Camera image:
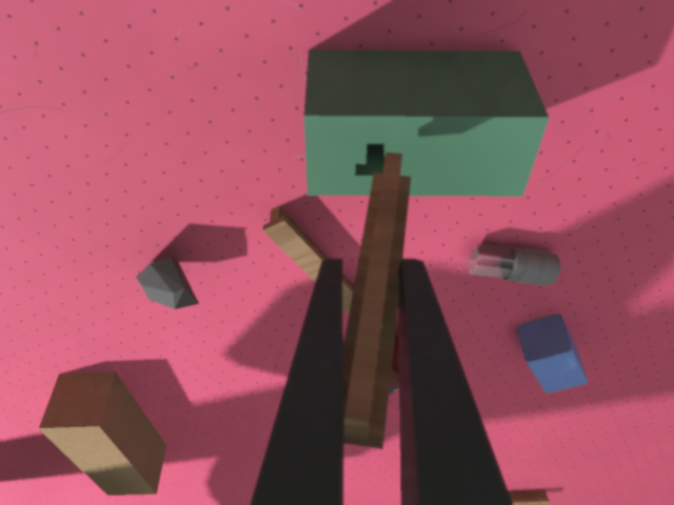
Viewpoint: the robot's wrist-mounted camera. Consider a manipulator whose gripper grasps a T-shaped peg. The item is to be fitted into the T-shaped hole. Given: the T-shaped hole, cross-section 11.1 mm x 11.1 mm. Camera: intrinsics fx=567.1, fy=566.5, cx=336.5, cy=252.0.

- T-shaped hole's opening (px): [375, 159]
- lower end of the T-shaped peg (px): [392, 168]
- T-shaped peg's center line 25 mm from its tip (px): [383, 237]
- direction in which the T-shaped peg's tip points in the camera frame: [0.15, -0.73, 0.67]
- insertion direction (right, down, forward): [0.00, -0.74, 0.68]
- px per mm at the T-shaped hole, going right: 3.7
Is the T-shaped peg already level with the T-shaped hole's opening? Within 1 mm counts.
no
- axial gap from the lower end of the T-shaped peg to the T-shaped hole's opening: 0.0106 m
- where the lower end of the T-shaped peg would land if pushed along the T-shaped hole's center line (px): [390, 143]
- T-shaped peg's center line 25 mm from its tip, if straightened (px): [400, 239]
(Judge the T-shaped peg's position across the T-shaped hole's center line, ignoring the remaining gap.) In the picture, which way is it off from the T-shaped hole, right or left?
right
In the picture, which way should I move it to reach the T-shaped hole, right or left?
left
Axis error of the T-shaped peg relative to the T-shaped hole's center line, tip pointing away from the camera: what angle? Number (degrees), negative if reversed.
1
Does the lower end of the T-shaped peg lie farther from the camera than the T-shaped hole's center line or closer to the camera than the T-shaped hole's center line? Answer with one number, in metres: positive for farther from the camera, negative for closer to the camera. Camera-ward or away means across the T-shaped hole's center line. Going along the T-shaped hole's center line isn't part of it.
-0.0052
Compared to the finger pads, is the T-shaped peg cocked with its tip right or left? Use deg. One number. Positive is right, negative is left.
9
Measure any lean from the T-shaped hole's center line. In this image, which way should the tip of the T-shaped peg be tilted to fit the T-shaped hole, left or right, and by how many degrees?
Left, 9 degrees
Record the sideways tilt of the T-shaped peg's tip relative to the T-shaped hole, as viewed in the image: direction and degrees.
Right, 9°
